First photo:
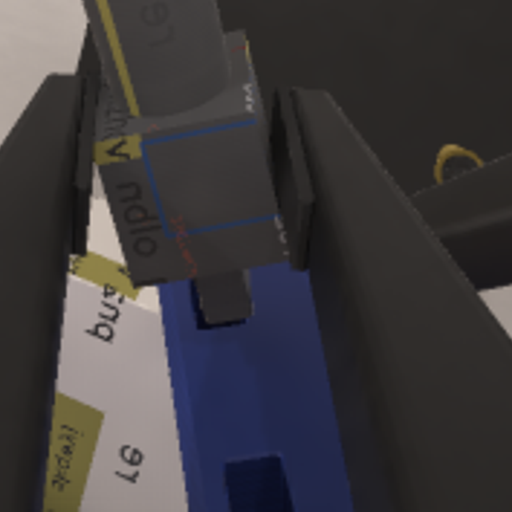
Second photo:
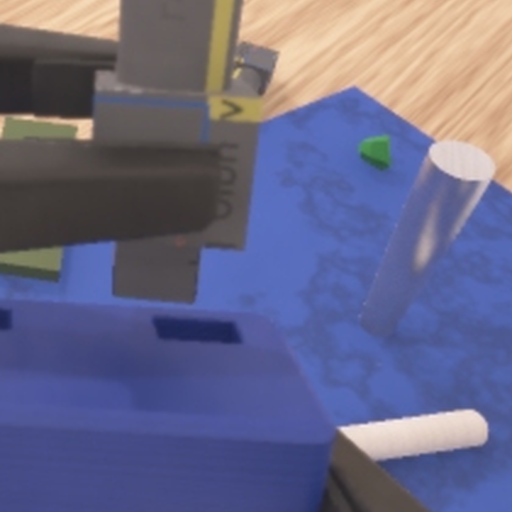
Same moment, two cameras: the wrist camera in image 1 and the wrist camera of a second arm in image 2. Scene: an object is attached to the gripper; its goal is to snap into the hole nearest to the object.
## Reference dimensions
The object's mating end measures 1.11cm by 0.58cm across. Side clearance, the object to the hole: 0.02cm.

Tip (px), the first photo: (228, 290)
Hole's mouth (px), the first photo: (215, 295)
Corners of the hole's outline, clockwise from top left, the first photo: (186, 270), (232, 263), (247, 321), (197, 329)
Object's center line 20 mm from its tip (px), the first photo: (189, 148)
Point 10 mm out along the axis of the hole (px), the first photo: (206, 227)
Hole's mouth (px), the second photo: (196, 328)
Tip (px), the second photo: (152, 293)
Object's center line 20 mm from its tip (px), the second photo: (166, 150)
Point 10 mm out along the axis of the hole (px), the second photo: (206, 264)
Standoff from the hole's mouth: 5.8 mm
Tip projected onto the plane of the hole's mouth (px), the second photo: (147, 330)
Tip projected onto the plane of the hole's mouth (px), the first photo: (233, 330)

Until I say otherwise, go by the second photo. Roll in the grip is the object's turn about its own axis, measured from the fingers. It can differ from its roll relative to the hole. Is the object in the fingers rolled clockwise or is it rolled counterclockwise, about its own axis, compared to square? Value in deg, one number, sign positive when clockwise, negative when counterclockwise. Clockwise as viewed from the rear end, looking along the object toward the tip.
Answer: +2

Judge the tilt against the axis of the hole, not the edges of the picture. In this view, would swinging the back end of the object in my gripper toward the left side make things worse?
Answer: Yes

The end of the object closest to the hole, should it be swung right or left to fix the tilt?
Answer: It should be swung left.

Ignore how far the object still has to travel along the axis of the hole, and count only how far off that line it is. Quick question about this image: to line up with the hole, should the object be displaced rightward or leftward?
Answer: It should be displaced rightward.

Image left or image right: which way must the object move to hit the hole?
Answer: Image right

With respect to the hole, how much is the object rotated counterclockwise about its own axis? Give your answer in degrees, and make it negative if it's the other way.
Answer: -7

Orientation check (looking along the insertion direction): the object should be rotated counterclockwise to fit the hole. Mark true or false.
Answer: True

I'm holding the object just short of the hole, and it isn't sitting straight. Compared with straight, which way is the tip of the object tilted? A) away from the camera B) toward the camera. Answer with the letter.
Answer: B

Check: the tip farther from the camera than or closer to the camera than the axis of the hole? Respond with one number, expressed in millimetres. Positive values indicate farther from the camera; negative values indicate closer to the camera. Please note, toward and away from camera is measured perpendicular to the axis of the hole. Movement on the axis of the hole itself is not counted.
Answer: -2.8
